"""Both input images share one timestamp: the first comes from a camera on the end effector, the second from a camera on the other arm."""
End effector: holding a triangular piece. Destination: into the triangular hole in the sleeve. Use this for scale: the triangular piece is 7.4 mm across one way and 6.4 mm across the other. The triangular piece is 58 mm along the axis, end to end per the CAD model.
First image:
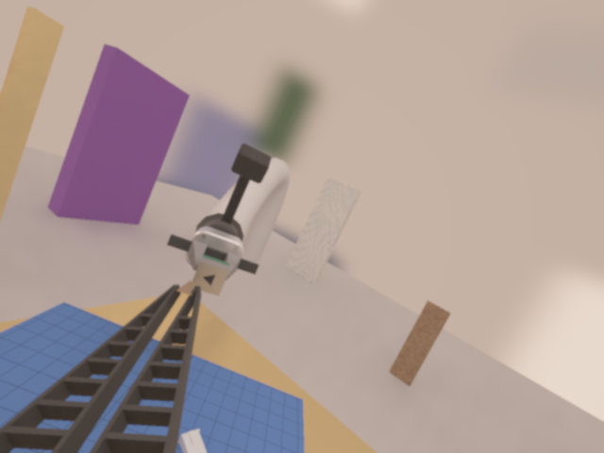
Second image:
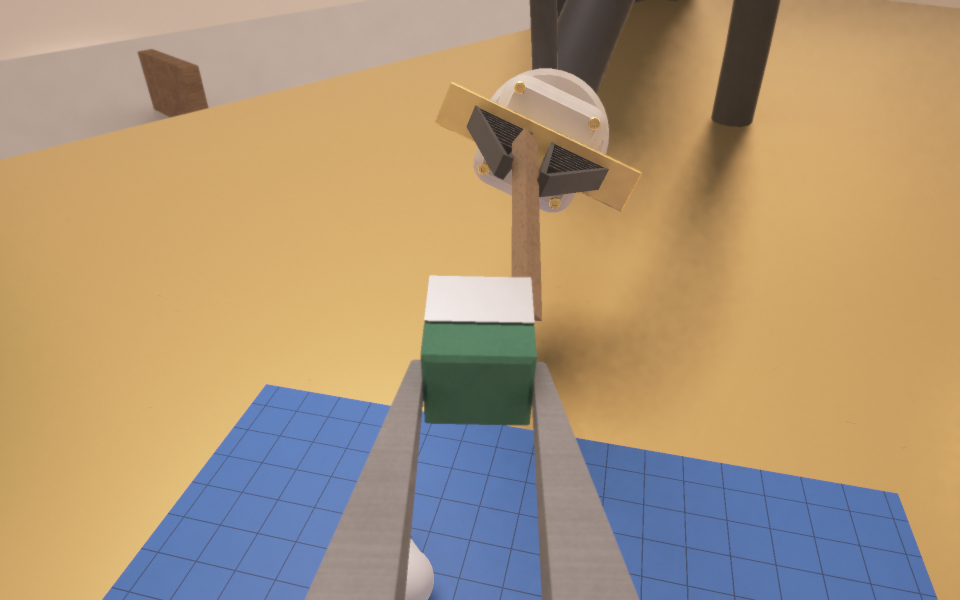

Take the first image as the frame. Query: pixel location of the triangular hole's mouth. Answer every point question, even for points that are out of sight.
[209, 279]

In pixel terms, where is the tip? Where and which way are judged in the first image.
[188, 287]

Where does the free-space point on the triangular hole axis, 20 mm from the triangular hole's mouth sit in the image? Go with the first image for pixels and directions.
[207, 288]

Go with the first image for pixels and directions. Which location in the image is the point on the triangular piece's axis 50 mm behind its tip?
[186, 288]

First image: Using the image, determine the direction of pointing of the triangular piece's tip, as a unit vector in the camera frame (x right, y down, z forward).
[-0.36, 0.19, 0.91]

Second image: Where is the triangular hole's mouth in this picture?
[479, 311]

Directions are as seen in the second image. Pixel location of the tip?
[527, 316]

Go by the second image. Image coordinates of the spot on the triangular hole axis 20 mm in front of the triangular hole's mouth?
[480, 257]

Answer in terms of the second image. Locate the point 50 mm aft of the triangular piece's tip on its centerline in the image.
[525, 158]

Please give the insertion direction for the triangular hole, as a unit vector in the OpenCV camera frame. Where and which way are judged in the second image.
[-0.01, 0.66, -0.75]

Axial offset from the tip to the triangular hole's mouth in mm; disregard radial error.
7 mm

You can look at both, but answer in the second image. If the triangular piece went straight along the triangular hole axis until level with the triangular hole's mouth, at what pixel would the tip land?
[528, 336]

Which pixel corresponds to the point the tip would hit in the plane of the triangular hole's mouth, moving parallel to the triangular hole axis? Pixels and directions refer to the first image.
[190, 283]

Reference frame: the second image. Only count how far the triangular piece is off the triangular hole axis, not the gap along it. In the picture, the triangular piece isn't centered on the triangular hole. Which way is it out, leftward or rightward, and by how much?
Rightward, 11 mm

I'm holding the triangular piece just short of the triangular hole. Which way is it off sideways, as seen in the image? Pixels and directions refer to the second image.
Right.

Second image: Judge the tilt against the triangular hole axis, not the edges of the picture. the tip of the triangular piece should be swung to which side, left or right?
right

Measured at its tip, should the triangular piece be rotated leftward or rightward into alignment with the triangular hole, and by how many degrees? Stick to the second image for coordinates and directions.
Rightward, 2°

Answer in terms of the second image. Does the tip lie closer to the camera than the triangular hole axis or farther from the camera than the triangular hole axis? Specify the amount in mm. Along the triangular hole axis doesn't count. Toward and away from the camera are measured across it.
Farther, 8 mm

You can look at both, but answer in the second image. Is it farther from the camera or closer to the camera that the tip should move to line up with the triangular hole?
Closer

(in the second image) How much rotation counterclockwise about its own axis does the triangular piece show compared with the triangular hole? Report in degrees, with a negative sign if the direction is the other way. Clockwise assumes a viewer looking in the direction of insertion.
27

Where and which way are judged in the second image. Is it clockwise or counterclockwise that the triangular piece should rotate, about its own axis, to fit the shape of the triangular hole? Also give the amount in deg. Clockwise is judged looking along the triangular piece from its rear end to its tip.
Clockwise, 27 degrees

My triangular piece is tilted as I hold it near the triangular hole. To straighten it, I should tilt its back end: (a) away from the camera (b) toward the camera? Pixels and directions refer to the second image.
a

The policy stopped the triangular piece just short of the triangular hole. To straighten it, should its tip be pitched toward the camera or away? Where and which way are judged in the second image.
Its tip should be pitched toward the camera.

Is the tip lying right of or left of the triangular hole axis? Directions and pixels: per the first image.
Left

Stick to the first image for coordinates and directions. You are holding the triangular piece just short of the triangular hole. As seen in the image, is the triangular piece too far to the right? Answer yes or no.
No
